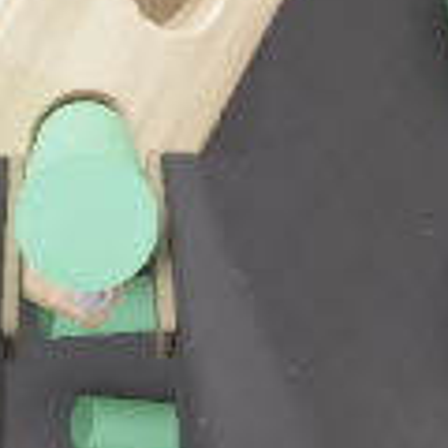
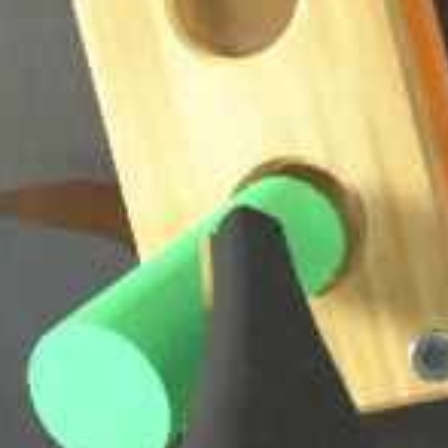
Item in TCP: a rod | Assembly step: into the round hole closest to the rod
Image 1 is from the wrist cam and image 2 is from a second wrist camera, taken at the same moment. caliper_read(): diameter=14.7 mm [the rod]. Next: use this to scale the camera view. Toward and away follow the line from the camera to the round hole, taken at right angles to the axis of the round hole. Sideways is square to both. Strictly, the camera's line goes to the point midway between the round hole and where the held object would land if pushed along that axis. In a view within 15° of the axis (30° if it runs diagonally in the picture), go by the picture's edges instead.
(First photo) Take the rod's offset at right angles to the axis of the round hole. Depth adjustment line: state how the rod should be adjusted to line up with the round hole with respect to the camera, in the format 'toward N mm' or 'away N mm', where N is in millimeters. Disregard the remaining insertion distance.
away 0.7 mm

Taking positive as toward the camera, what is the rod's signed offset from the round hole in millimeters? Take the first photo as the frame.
+0.7 mm

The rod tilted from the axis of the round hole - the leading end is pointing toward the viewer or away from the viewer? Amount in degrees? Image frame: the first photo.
Away, 18 degrees

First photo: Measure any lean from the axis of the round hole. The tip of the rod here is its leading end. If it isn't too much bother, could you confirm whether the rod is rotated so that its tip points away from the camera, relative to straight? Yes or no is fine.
Yes

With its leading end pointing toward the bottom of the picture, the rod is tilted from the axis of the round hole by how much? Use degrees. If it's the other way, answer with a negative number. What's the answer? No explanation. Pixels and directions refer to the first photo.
-9

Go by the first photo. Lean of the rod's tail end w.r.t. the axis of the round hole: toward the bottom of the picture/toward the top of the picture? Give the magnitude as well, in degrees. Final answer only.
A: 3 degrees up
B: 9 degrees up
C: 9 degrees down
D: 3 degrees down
C
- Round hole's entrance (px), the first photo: (84, 148)
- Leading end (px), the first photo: (85, 151)
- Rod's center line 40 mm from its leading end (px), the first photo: (86, 216)
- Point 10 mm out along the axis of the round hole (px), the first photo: (108, 159)
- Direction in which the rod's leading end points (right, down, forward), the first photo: [-0.01, -0.12, 0.99]
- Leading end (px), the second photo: (286, 235)
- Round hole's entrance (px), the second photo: (294, 228)
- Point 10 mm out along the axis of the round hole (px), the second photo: (279, 236)
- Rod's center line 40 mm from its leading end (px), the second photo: (114, 383)
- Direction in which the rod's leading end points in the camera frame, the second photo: [0.46, -0.32, 0.83]
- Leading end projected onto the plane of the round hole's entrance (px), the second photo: (290, 232)
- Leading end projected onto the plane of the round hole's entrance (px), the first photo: (79, 148)
